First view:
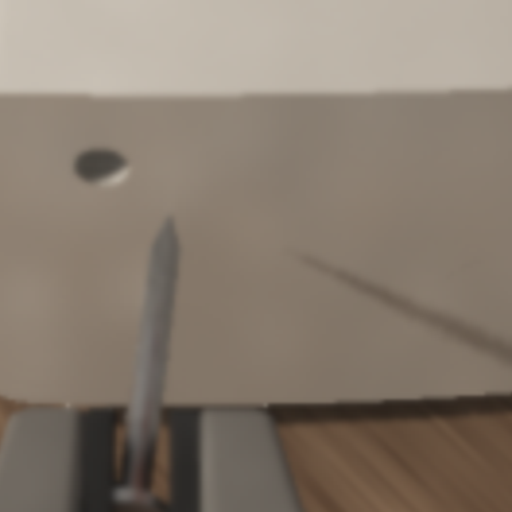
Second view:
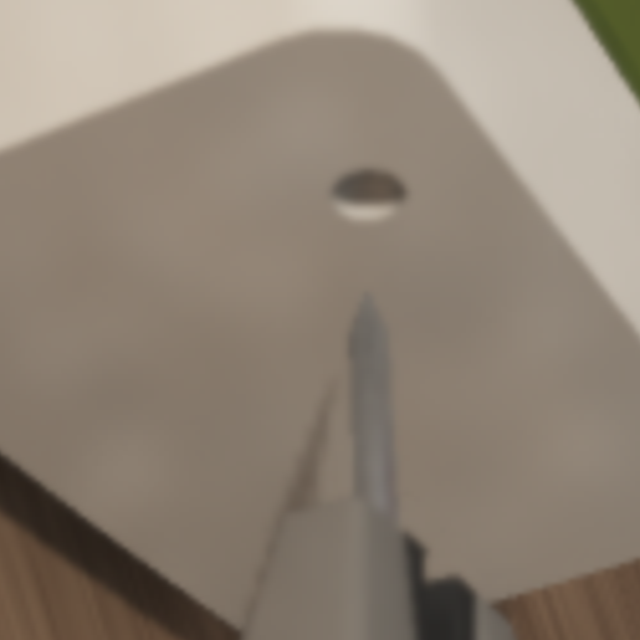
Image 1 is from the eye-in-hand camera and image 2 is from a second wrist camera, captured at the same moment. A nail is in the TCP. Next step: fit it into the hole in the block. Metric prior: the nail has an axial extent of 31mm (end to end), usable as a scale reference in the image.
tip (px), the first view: [169, 216]
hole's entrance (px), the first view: [101, 167]
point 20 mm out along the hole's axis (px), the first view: [92, 358]
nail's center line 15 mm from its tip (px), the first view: [152, 353]
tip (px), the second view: [367, 292]
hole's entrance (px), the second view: [368, 194]
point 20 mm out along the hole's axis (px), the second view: [380, 456]
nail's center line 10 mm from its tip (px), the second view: [372, 407]
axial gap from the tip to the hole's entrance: 2.7 mm
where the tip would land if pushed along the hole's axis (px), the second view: [365, 260]
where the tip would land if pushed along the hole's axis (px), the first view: [169, 192]
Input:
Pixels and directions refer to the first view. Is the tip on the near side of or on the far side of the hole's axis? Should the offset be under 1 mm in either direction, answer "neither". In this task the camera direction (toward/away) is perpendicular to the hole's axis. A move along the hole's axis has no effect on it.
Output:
far side
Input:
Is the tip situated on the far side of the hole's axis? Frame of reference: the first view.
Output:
yes
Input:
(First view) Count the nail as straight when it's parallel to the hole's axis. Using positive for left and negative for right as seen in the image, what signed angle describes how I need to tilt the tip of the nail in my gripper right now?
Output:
6°
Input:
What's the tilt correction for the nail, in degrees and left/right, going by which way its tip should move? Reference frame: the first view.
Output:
6° left
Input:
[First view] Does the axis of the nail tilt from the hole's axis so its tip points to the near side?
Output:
no
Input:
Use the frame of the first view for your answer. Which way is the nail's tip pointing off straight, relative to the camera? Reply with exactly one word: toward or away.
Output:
away
